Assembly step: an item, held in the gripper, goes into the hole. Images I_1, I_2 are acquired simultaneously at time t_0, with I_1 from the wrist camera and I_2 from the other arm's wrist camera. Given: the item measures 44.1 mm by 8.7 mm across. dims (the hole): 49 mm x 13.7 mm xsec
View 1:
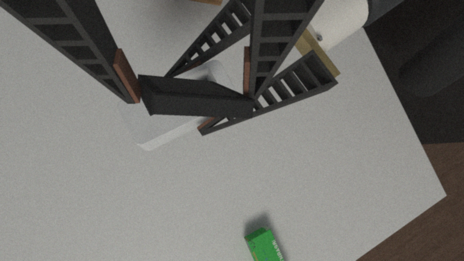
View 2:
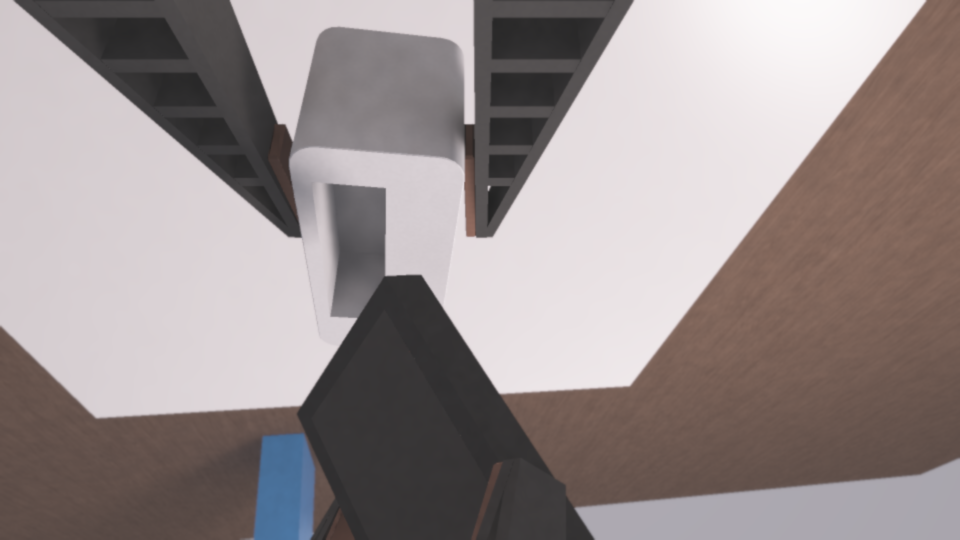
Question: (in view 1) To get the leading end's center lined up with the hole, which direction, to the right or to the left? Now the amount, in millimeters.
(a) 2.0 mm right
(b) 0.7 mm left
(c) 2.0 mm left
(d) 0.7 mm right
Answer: a
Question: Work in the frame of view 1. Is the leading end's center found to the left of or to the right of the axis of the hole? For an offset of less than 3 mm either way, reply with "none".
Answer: none
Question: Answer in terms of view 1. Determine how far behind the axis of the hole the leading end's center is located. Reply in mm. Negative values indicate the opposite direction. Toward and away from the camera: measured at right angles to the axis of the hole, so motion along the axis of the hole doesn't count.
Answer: -2.5
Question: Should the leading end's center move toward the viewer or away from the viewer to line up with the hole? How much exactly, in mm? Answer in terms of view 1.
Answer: 2.5 mm away
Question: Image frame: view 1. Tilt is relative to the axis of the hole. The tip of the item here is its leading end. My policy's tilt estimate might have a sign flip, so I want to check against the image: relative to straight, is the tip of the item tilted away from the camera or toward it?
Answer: The tip is tilted away from the camera.
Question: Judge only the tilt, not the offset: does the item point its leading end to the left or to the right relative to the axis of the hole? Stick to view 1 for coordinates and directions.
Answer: left
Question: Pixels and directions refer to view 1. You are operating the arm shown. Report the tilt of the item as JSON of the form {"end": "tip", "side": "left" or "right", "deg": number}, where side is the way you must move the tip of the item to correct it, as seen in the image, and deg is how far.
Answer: {"end": "tip", "side": "right", "deg": 12}
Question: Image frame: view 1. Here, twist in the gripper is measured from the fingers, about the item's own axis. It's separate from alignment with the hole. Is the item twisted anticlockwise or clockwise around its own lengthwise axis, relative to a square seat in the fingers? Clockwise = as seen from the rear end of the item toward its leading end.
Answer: clockwise
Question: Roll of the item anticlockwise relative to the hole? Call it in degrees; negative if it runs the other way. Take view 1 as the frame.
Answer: -29
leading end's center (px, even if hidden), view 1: x=176, y=85
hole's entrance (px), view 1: x=180, y=90
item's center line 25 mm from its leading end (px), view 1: x=187, y=92
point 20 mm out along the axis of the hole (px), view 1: x=179, y=80
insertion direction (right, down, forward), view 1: [-0.15, 0.17, 0.98]
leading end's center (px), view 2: x=352, y=345
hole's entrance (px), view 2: x=354, y=261
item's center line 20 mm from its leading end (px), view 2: x=397, y=427
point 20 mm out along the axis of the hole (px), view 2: x=343, y=342
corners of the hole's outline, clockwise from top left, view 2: x=311, y=182, x=386, y=187, x=385, y=319, x=330, y=316
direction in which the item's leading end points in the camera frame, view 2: [-0.52, -0.73, 0.44]
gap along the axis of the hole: 19.0 mm
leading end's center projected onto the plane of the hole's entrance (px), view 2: x=361, y=269
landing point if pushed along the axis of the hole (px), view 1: x=177, y=94
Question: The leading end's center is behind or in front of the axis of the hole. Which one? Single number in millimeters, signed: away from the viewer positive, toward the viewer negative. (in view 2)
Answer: 2.6
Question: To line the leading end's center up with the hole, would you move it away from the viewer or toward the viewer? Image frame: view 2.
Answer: toward
